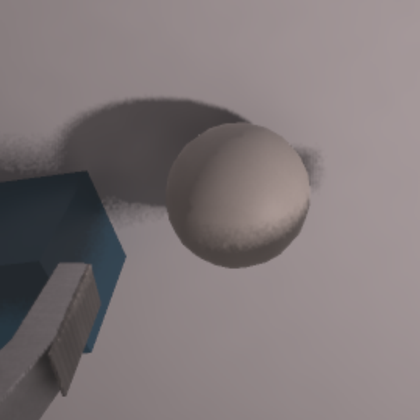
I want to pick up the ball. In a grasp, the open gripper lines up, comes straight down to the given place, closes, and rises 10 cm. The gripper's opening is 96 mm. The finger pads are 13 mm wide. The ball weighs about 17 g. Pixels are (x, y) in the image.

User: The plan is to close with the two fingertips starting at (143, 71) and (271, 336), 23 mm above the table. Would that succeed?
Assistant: Yes.
